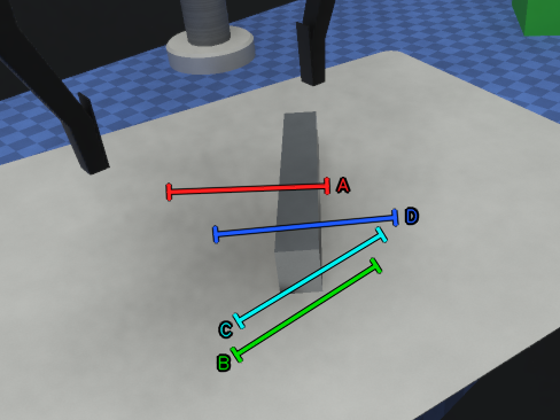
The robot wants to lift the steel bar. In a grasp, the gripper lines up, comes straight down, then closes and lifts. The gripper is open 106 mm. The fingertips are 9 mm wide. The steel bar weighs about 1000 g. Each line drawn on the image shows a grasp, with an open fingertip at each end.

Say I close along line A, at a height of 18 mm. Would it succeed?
Yes.
